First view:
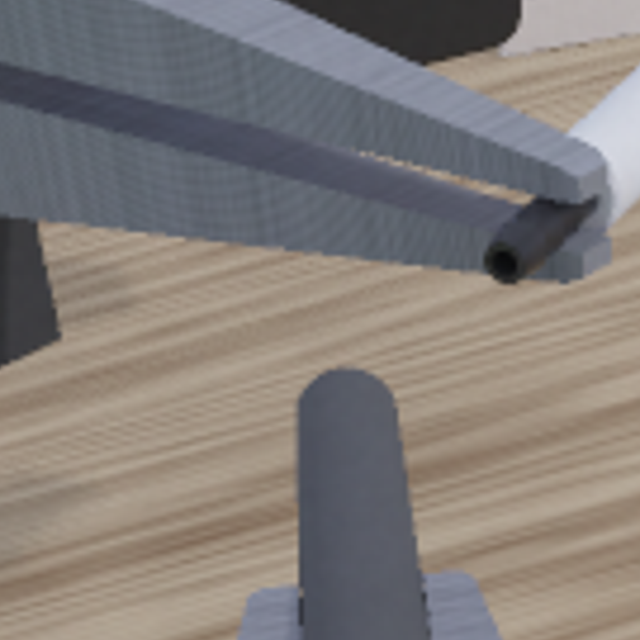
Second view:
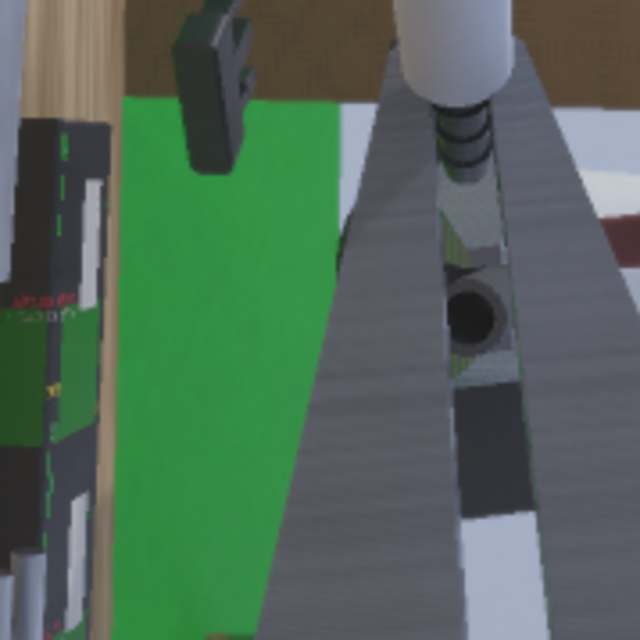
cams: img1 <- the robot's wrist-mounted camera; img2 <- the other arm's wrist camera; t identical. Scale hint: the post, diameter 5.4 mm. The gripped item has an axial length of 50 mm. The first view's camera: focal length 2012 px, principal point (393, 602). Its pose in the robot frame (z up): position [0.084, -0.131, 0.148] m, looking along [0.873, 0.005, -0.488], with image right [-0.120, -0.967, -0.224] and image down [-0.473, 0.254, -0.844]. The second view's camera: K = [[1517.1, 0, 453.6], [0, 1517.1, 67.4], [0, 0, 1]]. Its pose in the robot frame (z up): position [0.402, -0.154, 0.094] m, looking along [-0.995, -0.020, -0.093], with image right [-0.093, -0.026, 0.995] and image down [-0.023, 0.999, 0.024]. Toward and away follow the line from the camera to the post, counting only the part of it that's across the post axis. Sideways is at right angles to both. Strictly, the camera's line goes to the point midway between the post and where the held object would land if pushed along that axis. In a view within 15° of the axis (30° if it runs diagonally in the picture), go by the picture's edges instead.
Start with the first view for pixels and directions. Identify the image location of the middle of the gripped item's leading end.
(346, 414)
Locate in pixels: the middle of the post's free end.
(504, 264)
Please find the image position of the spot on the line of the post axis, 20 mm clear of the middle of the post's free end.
(404, 362)
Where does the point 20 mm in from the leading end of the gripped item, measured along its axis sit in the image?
(355, 515)
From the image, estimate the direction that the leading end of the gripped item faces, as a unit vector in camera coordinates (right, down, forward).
[-0.05, -0.46, 0.89]
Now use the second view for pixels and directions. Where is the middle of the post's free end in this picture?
(466, 166)
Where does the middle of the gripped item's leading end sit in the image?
(468, 318)
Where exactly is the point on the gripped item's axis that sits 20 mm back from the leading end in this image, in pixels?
(487, 305)
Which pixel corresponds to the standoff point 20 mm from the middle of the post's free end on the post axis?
(475, 269)
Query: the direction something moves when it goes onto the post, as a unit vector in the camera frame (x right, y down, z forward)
[-0.06, -0.60, -0.80]
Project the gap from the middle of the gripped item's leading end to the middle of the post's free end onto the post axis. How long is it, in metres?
0.0274 m
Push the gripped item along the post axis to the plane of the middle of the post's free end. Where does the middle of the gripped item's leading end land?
(454, 183)
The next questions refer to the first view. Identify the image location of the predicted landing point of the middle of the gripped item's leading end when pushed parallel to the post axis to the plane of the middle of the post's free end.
(487, 274)
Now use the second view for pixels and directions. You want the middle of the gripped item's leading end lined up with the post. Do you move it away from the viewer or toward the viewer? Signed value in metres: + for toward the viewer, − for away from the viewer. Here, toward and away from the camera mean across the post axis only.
-0.0018
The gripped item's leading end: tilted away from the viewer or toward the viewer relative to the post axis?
Toward
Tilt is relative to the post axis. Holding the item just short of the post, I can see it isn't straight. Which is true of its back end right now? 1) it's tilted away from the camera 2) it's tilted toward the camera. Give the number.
1
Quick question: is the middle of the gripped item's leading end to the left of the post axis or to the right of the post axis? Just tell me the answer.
Left
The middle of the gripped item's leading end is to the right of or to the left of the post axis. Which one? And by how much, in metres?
0.0013 m left
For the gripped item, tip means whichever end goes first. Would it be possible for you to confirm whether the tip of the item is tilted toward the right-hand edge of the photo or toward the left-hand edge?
It is tilted toward the left-hand edge.
